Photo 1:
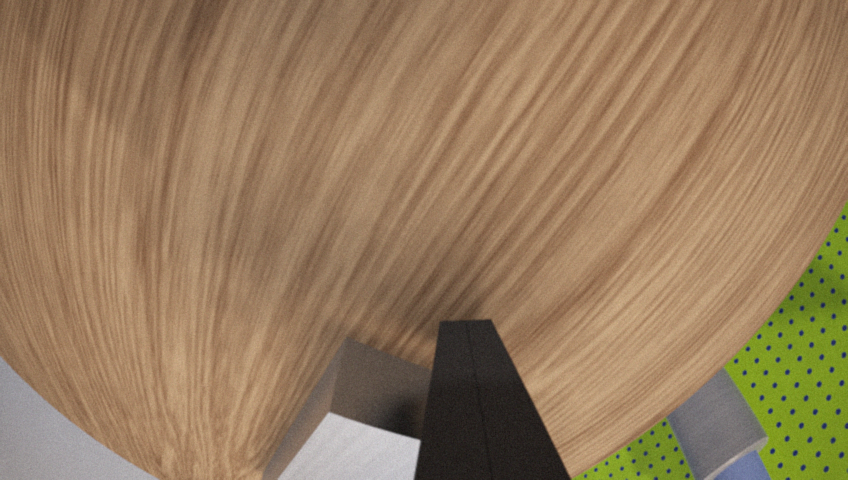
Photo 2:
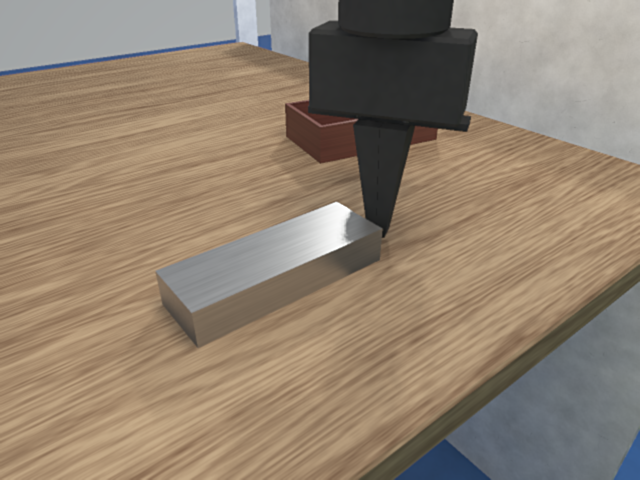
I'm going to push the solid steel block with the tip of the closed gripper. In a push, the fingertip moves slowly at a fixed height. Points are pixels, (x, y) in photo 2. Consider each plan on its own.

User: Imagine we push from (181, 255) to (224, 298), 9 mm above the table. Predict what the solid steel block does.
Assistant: It slides, and turns counterclockwise by about 25° (seen from above).

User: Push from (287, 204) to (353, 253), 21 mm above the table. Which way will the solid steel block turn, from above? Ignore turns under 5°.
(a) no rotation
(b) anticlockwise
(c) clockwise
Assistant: c

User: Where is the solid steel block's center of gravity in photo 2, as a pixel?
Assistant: (277, 265)

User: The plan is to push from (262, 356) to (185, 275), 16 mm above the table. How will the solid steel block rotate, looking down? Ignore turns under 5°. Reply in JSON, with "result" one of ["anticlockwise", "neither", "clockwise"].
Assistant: {"result": "clockwise"}

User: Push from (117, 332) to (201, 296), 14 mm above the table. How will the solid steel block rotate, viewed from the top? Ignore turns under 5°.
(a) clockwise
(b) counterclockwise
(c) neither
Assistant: c

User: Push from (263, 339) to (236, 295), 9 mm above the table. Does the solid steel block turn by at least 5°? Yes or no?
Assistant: Yes

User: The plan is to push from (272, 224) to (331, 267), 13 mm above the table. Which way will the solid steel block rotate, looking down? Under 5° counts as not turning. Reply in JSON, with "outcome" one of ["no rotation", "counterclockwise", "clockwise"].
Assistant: {"outcome": "clockwise"}

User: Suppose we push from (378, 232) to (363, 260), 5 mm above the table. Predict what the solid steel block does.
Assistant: It slides, and turns clockwise by about 15° (seen from above).

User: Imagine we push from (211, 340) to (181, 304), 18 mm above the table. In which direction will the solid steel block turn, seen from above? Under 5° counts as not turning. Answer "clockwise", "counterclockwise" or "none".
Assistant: clockwise
